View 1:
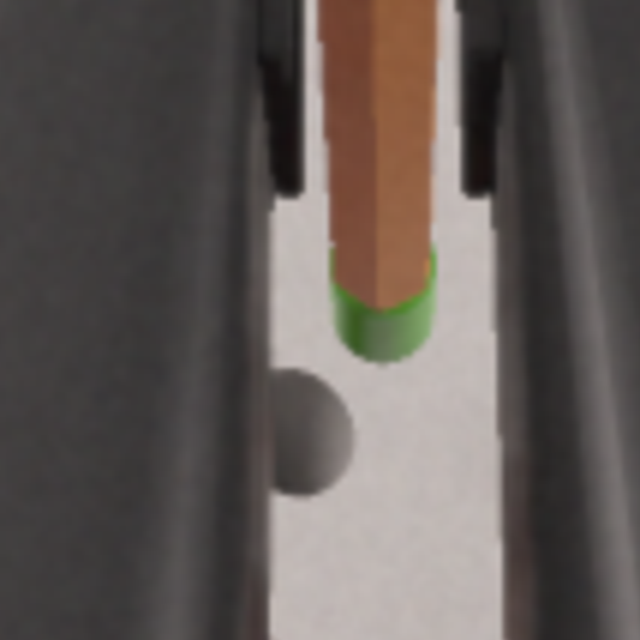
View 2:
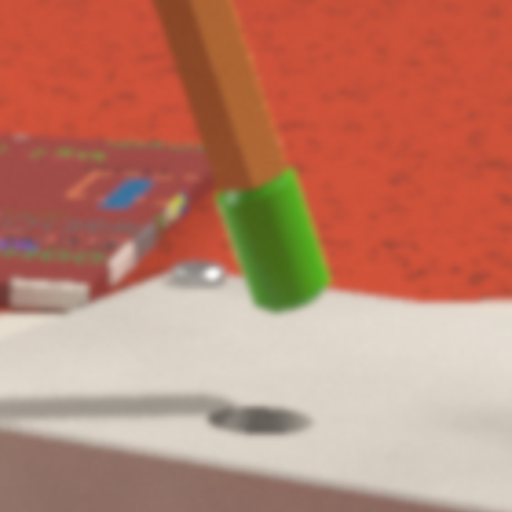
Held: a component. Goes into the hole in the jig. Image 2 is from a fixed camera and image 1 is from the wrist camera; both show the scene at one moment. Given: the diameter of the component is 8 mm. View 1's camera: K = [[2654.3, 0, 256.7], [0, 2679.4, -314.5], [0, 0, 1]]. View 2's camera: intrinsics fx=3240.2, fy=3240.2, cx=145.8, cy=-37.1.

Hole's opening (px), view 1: x=293, y=431
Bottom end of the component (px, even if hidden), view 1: x=383, y=316
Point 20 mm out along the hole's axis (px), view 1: x=379, y=341
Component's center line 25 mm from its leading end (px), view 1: x=381, y=203
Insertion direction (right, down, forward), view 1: [-0.30, 0.55, 0.78]
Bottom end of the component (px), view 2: x=294, y=299
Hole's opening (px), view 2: x=260, y=420
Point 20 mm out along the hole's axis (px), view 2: x=265, y=216
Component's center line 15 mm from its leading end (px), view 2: x=246, y=160
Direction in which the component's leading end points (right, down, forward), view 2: [0.32, 0.92, 0.23]
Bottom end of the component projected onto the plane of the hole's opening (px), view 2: x=291, y=403
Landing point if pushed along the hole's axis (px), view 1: x=339, y=363
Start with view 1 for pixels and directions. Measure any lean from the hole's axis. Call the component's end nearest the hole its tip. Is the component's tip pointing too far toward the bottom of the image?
No
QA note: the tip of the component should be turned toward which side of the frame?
Left
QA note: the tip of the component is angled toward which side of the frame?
Right
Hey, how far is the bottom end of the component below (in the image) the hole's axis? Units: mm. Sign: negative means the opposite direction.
-6.0
